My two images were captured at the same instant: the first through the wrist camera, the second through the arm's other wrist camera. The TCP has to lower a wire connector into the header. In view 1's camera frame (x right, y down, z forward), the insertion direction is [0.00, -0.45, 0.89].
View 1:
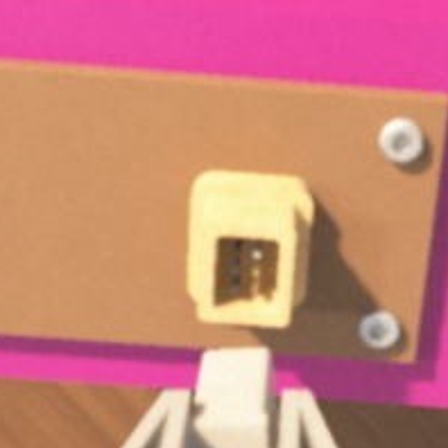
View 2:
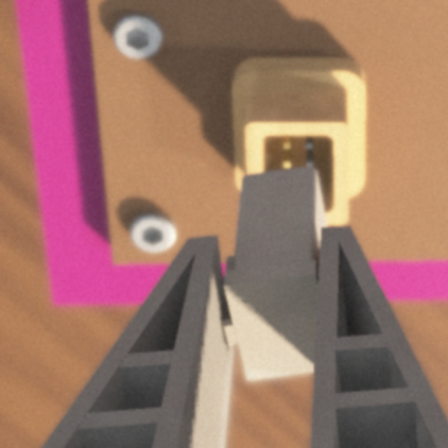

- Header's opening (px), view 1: (245, 275)
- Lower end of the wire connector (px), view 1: (240, 386)
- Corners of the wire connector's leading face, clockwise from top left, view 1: (203, 350), (270, 346), (277, 421), (212, 425)
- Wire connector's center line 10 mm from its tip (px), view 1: (235, 431)
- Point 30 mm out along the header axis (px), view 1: (229, 403)
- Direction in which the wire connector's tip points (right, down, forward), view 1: [0.00, -0.42, 0.91]
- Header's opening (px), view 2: (297, 174)
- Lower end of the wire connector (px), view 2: (286, 208)
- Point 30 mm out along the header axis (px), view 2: (289, 346)
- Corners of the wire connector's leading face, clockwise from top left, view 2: (240, 173), (316, 163), (330, 241), (257, 251)
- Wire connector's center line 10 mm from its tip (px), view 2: (283, 270)
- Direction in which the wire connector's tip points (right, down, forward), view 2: [-0.08, -0.51, 0.86]
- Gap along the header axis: 16.1 mm
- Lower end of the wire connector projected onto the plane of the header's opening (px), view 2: (291, 126)
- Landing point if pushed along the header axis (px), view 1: (248, 320)
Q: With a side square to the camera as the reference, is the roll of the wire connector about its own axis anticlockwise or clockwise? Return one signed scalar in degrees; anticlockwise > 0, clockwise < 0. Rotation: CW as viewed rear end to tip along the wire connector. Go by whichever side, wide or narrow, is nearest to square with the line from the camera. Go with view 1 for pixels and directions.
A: 11
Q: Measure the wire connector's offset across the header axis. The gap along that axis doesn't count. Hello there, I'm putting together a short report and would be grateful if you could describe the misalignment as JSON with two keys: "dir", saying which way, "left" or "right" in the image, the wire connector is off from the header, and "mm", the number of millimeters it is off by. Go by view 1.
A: {"dir": "right", "mm": 1.0}
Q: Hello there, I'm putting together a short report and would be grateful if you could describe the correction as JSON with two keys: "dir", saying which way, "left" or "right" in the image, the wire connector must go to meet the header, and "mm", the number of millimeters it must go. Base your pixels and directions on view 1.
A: {"dir": "left", "mm": 1.0}
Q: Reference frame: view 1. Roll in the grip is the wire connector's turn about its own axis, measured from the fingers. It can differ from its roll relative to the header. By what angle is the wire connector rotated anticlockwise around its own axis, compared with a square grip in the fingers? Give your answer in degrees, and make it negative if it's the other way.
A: 4
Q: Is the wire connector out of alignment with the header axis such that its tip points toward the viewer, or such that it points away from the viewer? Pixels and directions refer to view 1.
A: Away
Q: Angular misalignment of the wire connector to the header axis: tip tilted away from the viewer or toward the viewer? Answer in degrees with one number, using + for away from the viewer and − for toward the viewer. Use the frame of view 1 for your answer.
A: 2
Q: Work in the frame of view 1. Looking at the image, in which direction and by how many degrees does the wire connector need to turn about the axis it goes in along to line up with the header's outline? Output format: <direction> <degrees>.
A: clockwise 8
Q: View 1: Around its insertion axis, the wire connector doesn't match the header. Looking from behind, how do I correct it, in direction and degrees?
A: Clockwise by 8°
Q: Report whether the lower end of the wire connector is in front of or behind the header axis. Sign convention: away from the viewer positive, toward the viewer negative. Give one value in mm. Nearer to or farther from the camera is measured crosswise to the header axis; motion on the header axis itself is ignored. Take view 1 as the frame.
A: 6.3
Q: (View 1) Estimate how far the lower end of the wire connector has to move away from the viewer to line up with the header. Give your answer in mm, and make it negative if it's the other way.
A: -6.3
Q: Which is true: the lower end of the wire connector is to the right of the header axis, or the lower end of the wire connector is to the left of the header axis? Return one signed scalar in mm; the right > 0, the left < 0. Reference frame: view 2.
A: -1.0
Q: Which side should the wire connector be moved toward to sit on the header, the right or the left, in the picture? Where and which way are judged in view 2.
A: right
